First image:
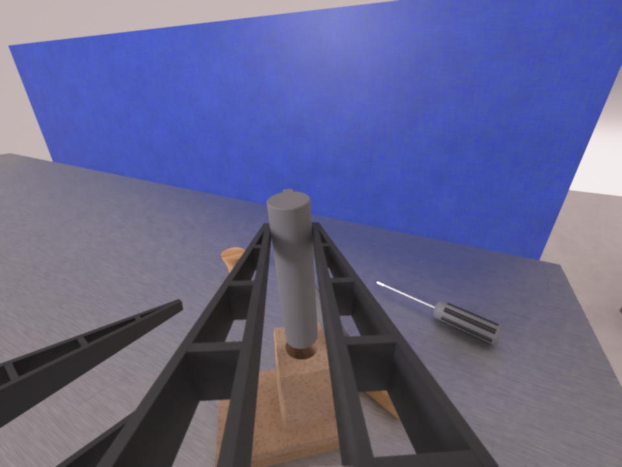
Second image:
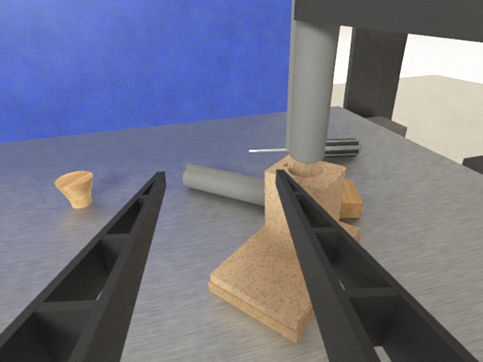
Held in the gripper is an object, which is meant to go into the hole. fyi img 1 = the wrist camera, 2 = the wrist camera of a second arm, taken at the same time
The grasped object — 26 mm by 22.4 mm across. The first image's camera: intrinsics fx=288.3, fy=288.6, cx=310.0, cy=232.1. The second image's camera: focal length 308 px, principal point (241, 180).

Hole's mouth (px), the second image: (305, 169)
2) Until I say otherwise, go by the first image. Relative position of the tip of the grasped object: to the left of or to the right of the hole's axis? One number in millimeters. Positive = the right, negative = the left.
0.0
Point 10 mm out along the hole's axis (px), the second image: (306, 155)
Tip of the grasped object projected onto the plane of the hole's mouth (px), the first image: (301, 346)
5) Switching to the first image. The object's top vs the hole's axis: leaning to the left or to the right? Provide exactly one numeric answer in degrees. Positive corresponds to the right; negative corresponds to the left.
-4
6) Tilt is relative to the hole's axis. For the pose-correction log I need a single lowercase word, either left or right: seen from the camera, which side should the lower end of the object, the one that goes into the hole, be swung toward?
left
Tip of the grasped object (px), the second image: (306, 154)
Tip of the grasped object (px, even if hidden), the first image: (301, 335)
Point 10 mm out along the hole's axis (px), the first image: (301, 335)
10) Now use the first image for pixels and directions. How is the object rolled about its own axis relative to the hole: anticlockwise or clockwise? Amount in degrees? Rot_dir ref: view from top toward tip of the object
Clockwise, 9 degrees
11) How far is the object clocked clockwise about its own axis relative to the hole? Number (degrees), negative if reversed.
+9
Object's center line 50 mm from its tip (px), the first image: (296, 278)
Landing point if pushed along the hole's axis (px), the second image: (305, 169)
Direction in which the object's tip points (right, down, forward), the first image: [0.05, 0.86, 0.50]
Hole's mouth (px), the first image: (301, 346)
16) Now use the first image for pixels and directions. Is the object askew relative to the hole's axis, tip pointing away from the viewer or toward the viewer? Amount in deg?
Away, 4 degrees
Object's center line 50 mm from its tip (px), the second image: (313, 75)
